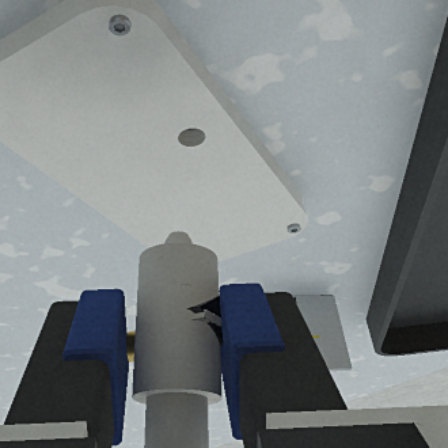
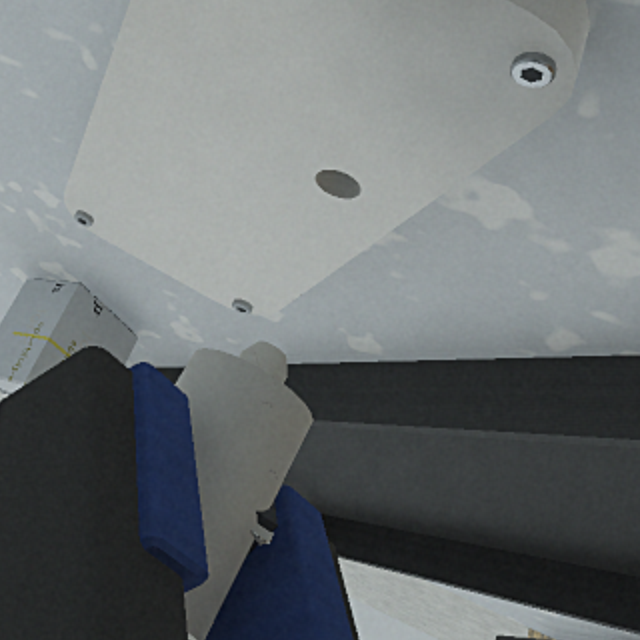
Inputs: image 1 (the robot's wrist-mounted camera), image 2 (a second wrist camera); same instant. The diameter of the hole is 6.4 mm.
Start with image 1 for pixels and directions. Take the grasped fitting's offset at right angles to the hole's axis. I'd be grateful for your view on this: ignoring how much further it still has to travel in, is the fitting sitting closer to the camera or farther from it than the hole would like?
closer

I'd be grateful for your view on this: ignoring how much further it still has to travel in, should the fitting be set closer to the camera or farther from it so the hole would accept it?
farther

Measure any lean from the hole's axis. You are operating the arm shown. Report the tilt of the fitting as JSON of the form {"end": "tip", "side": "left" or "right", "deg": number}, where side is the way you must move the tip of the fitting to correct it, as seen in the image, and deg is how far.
{"end": "tip", "side": "left", "deg": 4}

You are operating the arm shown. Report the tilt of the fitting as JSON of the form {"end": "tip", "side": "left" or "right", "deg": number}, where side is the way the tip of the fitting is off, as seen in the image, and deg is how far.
{"end": "tip", "side": "right", "deg": 4}

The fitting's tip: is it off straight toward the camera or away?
Toward, by 4°.

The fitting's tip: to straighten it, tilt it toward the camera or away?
Away, by 4°.

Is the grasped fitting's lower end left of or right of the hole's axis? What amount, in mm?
Left, 4.5 mm

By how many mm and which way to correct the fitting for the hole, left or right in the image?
4.5 mm right
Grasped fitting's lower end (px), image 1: (178, 235)
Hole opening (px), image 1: (191, 137)
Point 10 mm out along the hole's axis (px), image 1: (195, 172)
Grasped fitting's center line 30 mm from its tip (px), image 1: (177, 401)
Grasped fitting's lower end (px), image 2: (271, 350)
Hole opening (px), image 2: (337, 184)
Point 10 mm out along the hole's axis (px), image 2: (313, 243)
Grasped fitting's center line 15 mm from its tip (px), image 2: (207, 467)
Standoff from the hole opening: 28.8 mm
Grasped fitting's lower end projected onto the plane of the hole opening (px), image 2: (350, 157)
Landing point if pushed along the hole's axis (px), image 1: (170, 123)

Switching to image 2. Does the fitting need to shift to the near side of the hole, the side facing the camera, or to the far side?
far

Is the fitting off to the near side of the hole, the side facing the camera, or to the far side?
near
